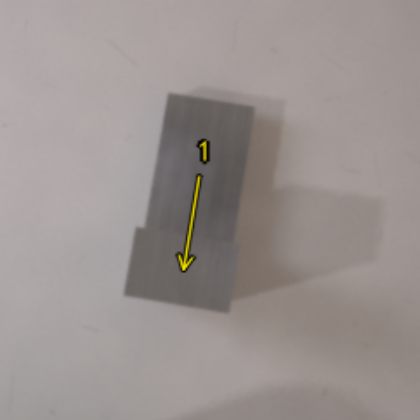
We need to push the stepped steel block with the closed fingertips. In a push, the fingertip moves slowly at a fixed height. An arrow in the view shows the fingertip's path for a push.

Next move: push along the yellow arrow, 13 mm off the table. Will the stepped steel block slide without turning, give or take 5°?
Yes.
